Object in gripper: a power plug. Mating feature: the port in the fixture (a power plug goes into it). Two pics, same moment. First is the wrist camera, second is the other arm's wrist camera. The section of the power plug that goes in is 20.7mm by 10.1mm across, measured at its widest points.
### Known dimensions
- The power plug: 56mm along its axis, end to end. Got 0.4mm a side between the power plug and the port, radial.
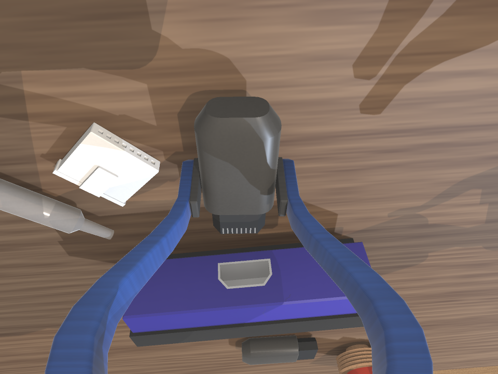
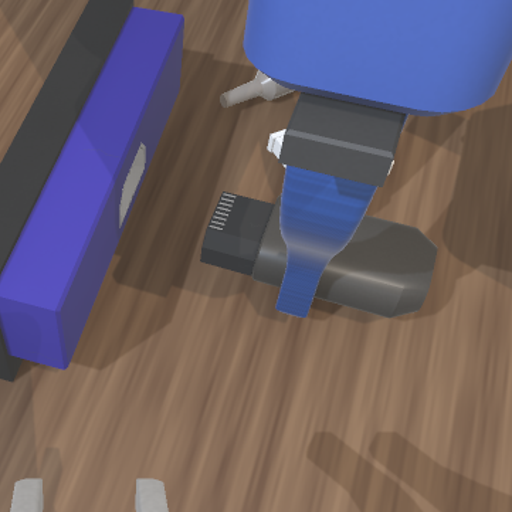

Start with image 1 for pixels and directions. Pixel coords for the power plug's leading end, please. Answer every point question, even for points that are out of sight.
[239, 223]
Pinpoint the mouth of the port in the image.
[244, 273]
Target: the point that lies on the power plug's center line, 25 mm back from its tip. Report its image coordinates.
[238, 181]
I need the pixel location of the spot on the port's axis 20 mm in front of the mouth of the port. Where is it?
[241, 248]
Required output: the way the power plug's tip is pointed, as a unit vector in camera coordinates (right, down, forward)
[-0.01, 0.67, 0.74]
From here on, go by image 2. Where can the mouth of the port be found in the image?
[132, 180]
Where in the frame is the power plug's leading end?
[213, 222]
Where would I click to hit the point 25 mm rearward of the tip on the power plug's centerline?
[303, 246]
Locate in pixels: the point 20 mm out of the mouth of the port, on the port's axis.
[205, 196]
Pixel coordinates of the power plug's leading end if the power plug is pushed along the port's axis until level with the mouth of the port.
[132, 204]
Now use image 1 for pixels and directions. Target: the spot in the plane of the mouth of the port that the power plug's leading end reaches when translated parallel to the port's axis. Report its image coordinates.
[242, 254]
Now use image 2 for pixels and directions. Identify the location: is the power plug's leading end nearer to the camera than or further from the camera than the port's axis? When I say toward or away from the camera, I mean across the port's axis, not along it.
further
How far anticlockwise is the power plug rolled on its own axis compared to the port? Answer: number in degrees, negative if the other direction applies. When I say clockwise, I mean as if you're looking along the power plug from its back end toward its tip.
-2
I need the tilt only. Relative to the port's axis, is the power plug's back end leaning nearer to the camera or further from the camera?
nearer
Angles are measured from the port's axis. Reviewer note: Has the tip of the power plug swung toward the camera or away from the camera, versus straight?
The tip has swung 3° away from the camera.
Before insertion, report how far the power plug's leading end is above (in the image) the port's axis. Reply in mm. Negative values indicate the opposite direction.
-6.2
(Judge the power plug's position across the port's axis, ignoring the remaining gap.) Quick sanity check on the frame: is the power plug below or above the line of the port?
Below
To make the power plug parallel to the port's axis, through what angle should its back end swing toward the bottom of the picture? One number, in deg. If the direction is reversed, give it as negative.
-2
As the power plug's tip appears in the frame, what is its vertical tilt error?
Tip tilted up
